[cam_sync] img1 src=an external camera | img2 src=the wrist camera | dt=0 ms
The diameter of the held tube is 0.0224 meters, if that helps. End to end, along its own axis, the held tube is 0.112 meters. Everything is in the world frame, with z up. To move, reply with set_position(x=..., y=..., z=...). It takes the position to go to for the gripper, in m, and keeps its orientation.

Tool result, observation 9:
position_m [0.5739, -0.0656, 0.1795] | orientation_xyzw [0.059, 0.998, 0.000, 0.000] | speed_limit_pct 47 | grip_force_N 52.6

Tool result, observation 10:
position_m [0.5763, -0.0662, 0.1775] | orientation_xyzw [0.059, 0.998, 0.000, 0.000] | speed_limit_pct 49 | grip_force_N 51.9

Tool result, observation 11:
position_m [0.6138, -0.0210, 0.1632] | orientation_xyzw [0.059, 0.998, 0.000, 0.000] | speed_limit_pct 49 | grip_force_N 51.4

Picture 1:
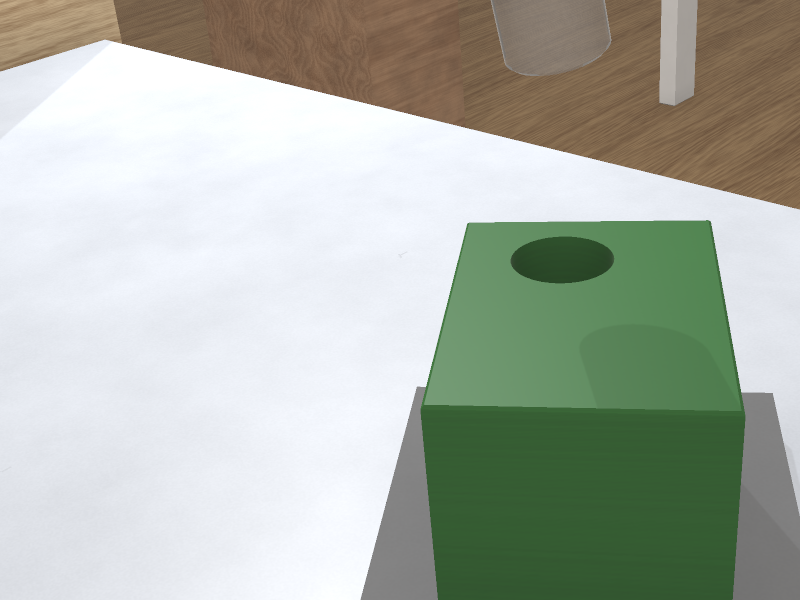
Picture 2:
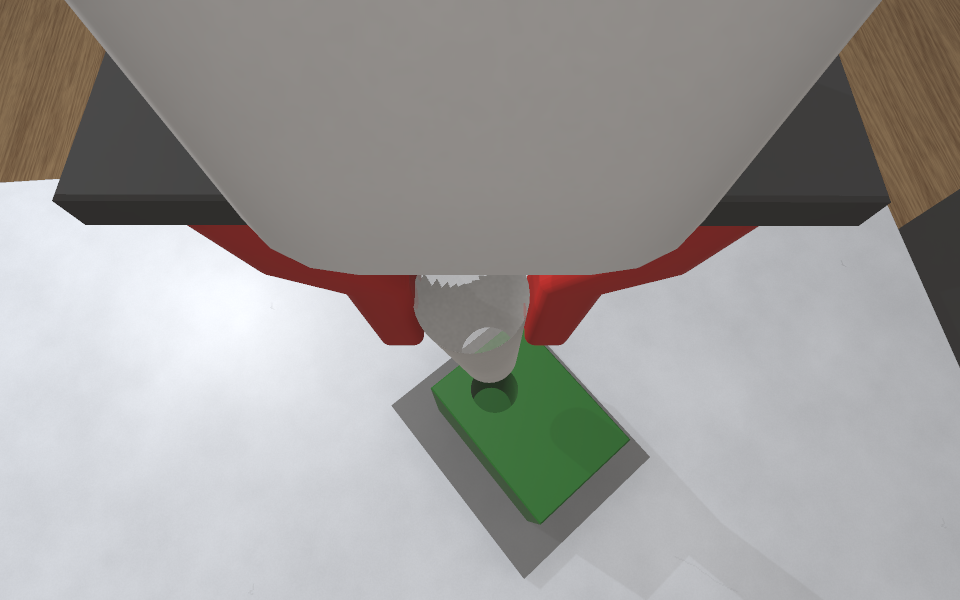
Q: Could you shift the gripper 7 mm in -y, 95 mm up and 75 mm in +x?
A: set_position(x=0.6888, y=-0.0280, z=0.2582)
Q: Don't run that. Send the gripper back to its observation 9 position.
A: set_position(x=0.5739, y=-0.0656, z=0.1795)
